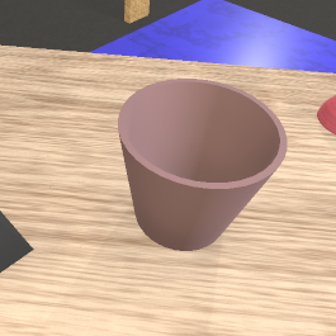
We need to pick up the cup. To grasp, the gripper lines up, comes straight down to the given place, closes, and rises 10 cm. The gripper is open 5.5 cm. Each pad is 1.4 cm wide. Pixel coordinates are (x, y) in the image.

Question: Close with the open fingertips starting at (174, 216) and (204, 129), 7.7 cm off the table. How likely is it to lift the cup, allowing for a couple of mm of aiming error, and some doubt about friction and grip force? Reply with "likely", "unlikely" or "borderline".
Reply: unlikely
